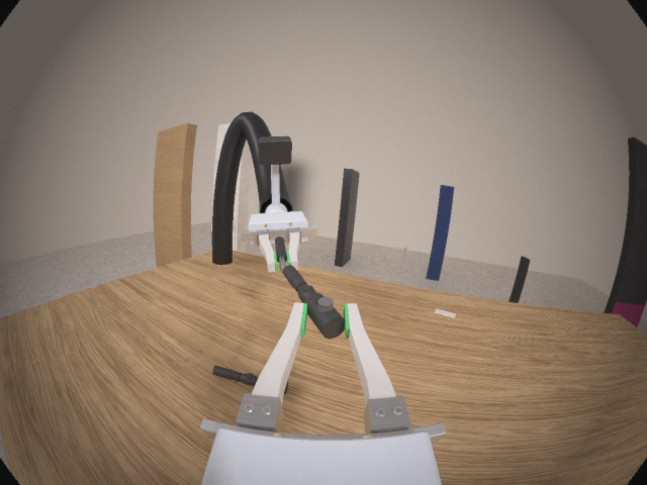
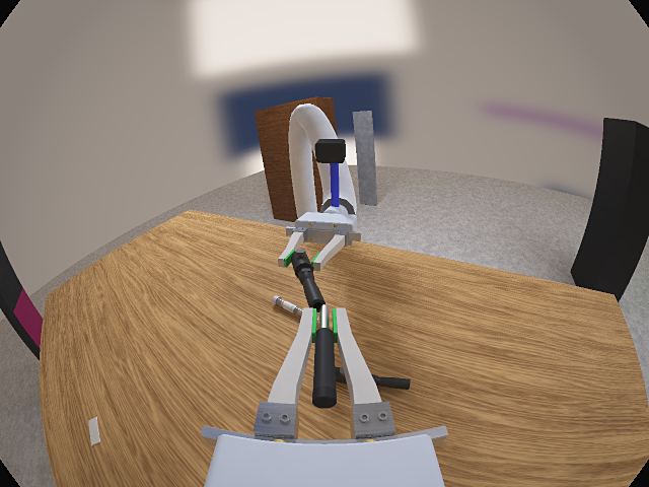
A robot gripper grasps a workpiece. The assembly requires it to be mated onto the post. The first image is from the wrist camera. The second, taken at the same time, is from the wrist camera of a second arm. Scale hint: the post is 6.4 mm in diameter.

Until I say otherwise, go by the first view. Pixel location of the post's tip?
(283, 271)
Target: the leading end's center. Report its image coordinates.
(288, 270)
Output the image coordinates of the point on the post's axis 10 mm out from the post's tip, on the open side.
(284, 276)
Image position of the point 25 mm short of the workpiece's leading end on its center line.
(298, 283)
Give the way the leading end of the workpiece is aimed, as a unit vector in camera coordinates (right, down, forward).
[-0.45, -0.33, 0.83]
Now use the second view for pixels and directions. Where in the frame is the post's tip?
(324, 308)
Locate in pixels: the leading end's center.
(317, 306)
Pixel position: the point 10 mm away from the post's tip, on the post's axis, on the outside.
(324, 300)
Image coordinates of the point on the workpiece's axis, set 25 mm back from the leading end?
(311, 289)
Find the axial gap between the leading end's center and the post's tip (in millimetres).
1.6 mm
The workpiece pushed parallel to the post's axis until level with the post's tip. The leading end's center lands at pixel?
(317, 307)
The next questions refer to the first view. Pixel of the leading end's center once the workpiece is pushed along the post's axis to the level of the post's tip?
(288, 270)
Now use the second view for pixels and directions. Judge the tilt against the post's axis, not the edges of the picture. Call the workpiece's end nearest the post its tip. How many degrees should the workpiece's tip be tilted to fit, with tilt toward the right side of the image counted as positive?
-14.2°
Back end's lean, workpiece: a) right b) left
b
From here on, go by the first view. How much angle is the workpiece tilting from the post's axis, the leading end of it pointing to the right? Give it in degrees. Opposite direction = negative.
-14.2
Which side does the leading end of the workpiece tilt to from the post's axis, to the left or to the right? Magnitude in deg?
left, 14.2 deg
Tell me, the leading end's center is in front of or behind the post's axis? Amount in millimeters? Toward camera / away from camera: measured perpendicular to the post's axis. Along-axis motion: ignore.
in front, 0.2 mm
